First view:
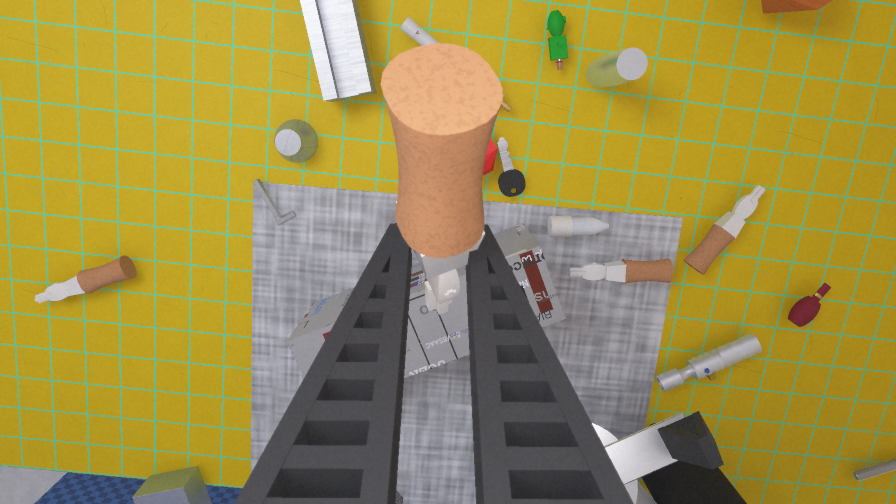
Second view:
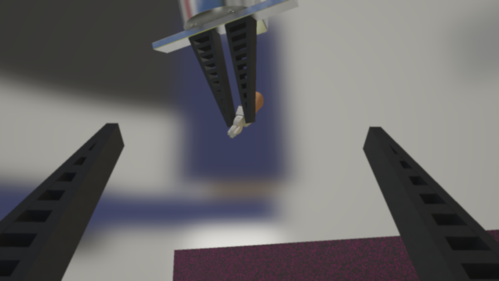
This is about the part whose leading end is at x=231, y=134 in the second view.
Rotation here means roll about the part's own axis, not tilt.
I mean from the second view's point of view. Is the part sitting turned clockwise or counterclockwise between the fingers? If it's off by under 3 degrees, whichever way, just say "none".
Clockwise
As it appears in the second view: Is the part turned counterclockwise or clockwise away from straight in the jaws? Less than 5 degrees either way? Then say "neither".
Clockwise
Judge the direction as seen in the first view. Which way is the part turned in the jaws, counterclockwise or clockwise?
Counterclockwise
